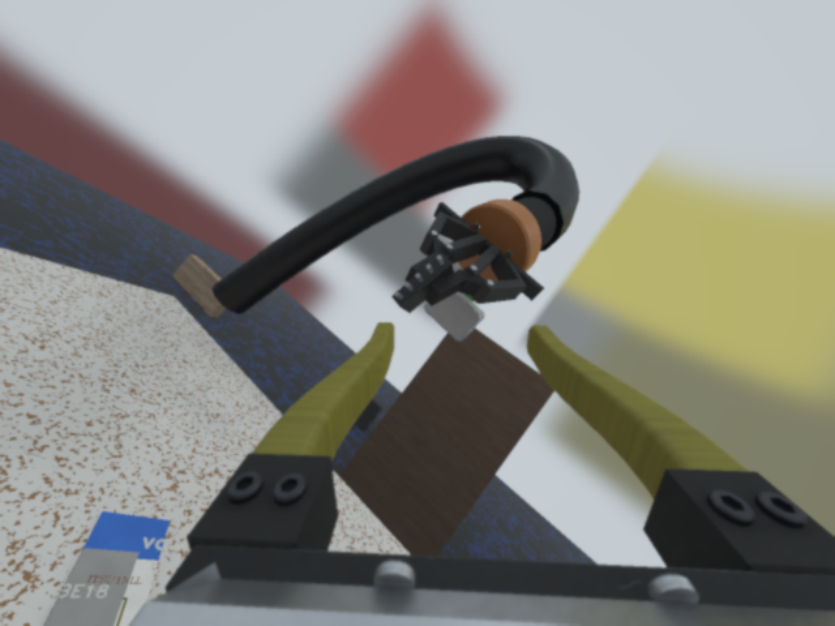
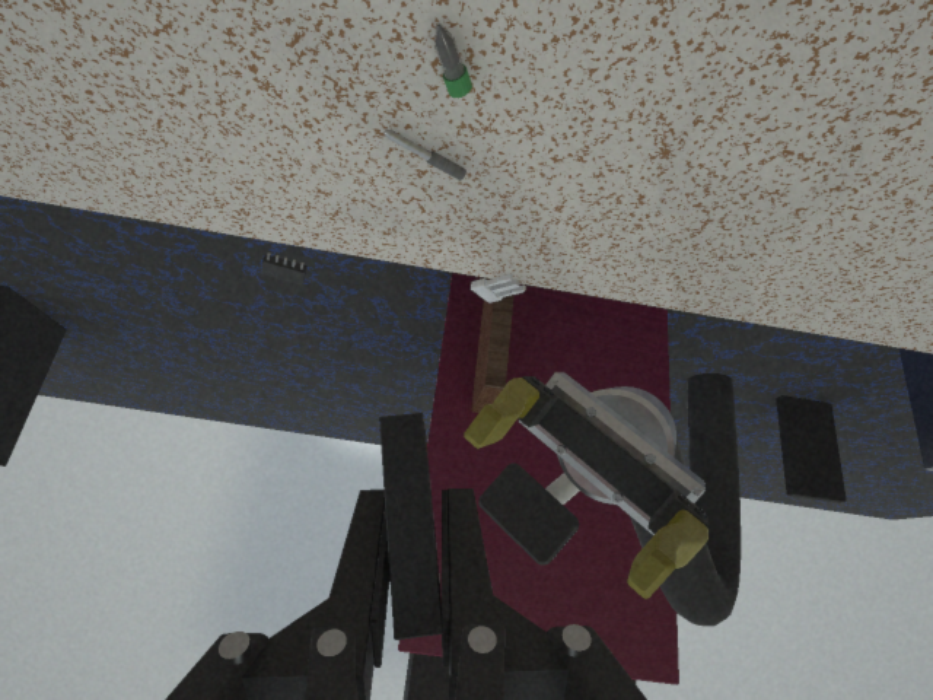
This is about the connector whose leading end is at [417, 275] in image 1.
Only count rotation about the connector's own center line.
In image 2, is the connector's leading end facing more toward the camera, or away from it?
away

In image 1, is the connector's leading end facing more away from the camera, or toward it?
toward

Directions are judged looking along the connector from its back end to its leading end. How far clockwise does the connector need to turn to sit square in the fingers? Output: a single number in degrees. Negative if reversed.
+6
